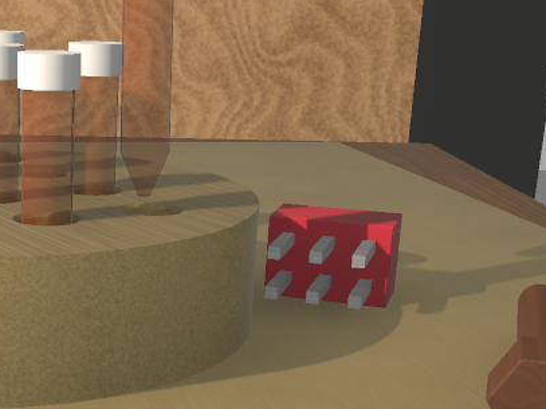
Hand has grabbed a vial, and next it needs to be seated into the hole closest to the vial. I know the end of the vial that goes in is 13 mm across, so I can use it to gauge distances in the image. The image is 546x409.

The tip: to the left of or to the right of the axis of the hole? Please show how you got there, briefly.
Tip at (143, 195), hole at (150, 209)
Gap along the axis ≈ 3.2 mm
Pushed straight in, it lands at (143, 207)
Its miss has a component of 7.2 px to the left
Scale that way ≈ 3.75 px/mm
Offset = 7.2 / 3.75 = 1.9 mm
Answer: Left
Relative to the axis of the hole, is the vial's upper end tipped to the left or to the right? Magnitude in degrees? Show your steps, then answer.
Tip at (143, 195)
30 mm back along its center line: (146, 81)
If it were straight, that would be at (148, 81)
The difference has a component of 2.2 px to the left
At about 3.85 px/mm, that's 2.2 / 3.85 = 0.6 mm
Its upper end leans asin(0.6 / 30) = 1° that way, so its tip points to the right
Answer: Left, 1°
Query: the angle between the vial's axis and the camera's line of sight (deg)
82°
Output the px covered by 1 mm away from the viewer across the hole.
0.7
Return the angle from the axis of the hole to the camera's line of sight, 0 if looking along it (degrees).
79°
